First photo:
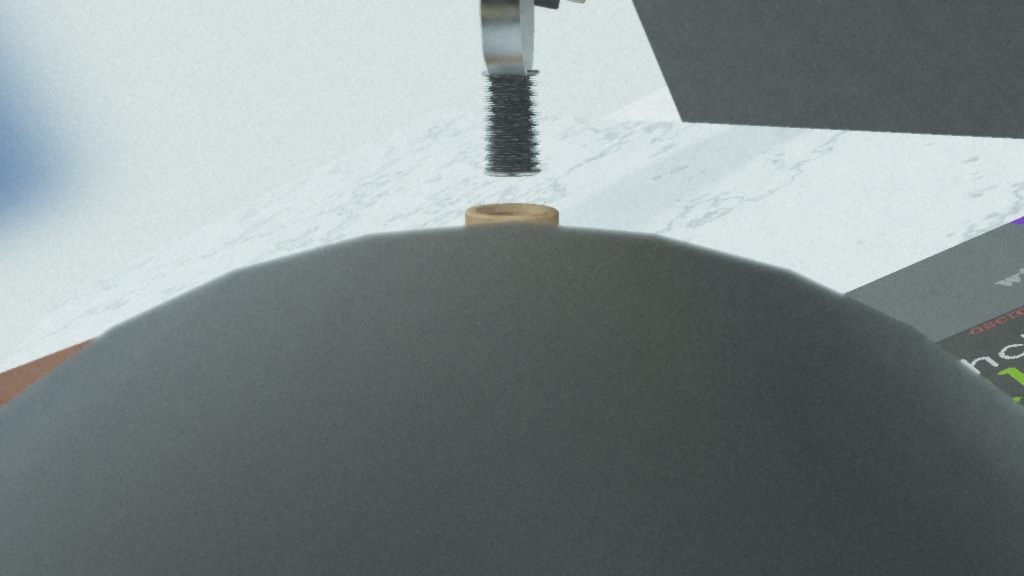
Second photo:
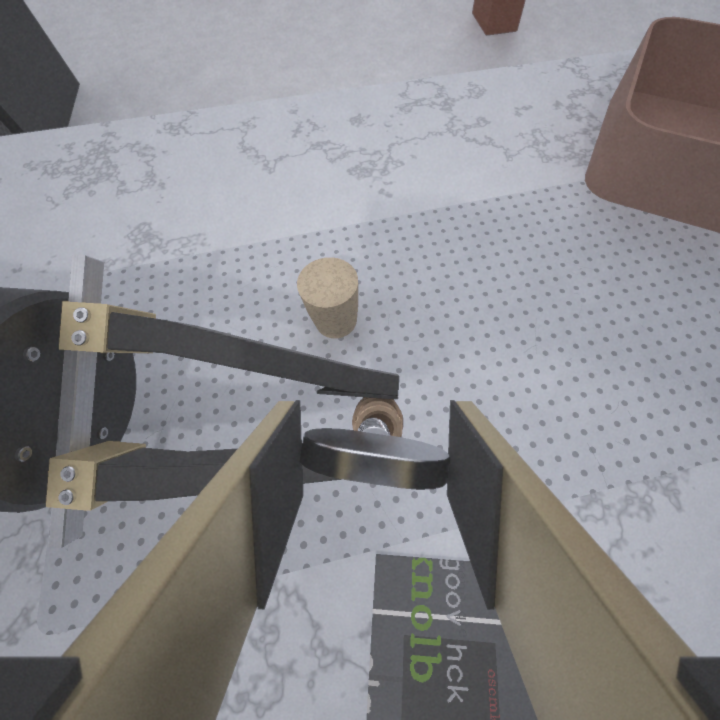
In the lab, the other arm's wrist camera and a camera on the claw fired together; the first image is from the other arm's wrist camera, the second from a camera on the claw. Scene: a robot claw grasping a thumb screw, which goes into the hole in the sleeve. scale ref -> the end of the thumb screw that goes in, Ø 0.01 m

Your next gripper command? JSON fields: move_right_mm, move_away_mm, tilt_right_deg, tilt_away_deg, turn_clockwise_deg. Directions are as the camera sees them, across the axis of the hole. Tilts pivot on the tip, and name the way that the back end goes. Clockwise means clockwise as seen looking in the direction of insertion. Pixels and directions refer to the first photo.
{"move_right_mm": -0.1, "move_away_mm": 1.9, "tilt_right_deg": 1, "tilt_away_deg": -1, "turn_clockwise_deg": 0}
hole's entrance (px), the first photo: [511, 209]
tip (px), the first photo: [512, 174]
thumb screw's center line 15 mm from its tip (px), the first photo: [510, 82]
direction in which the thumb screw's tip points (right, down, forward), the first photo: [0.02, 0.98, 0.22]
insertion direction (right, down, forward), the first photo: [0.00, 0.97, 0.23]
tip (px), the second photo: [372, 433]
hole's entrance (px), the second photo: [378, 429]
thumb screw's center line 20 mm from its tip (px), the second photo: [374, 447]
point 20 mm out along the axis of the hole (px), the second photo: [379, 443]
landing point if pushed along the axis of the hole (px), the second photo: [372, 429]
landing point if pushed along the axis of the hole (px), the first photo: [512, 211]
